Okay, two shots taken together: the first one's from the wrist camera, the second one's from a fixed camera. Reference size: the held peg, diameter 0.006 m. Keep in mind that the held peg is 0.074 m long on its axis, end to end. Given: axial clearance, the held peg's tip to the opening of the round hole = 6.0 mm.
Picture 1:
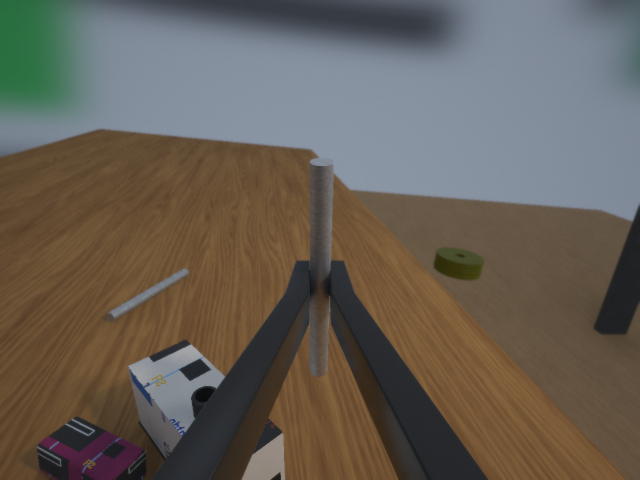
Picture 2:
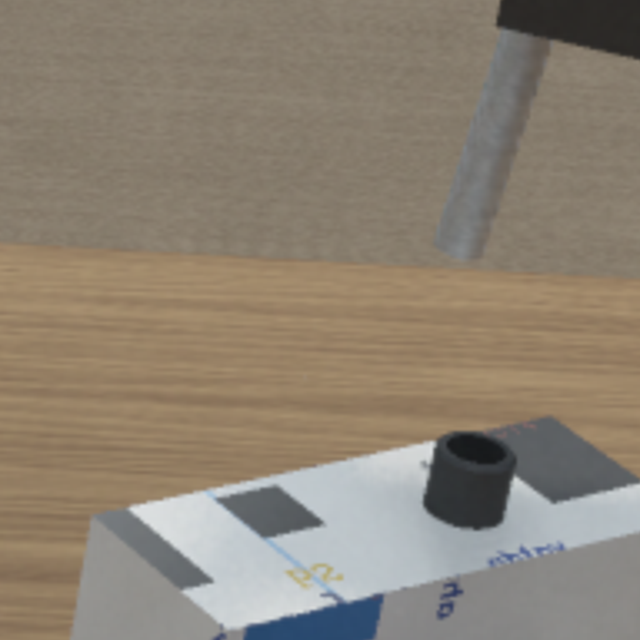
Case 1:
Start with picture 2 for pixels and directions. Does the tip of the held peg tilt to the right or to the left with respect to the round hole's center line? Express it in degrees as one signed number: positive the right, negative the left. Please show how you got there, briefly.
Tip at [458, 247]
20 mm back along its center line: [507, 96]
If it were straight, that would be at [490, 92]
The difference has a component of 17.4 px to the right
At about 8.83 px/mm, that's 17.4 / 8.83 = 2.0 mm
Its tail end leans asin(2.0 / 20) = 6° that way, so its tip points to the left
So: -6

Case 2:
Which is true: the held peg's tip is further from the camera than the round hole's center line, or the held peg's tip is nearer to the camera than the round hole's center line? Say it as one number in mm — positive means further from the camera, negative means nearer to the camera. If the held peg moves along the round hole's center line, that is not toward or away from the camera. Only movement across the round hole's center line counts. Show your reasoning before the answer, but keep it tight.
Picture 2: tip at [458, 247], round hole at [476, 449]
Picture 1: tip at [318, 369], round hole at [204, 394]
Let g be the gap along the axis, d the offset away from picture 2's camera, and s the offset to the right in picture 2
s ≈ -6.6 mm
In picture 2 it looks 22.5 mm out along the axis: 0.89 g + 0.46 d = 22.5
In picture 1 it looks 37.6 mm across the axis (right is positive): 0.93 d - 0.36 s = 37.6
Solving: g = 5.7 mm, d = 37.9 mm
So: 37.9

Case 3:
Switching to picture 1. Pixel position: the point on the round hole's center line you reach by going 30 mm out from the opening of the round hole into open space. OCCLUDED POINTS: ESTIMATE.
[194, 320]

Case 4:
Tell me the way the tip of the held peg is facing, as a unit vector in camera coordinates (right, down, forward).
[-0.01, 0.86, 0.51]

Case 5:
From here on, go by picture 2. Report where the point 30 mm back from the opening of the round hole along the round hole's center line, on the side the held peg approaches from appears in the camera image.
[529, 202]

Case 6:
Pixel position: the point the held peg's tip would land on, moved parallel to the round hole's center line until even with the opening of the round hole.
[448, 293]

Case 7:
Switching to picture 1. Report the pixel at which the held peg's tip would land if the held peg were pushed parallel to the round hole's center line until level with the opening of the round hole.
[318, 383]

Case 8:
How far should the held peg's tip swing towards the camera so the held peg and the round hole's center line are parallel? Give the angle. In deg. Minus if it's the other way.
6

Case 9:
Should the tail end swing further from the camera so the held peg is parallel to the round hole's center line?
Yes
